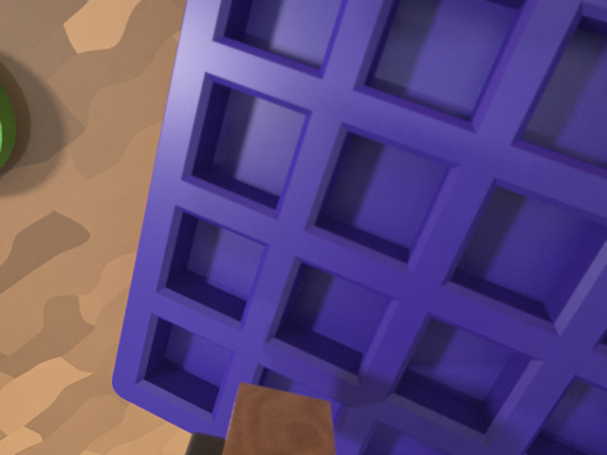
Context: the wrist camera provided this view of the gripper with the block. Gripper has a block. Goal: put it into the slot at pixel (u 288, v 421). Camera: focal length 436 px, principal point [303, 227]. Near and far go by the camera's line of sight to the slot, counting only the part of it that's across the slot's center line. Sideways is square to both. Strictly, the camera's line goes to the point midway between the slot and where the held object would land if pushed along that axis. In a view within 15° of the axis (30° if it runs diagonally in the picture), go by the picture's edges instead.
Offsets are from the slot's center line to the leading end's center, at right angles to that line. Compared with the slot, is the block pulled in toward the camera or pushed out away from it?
Pulled in
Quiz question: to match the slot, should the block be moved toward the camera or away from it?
Away from it
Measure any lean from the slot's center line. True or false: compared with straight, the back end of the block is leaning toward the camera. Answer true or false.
true
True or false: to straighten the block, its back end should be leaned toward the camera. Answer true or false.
false
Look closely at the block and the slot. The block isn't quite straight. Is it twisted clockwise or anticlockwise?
anticlockwise
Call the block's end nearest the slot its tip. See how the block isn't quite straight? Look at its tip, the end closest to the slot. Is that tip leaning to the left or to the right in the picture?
Left
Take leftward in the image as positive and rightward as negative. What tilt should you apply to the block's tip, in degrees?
-14°
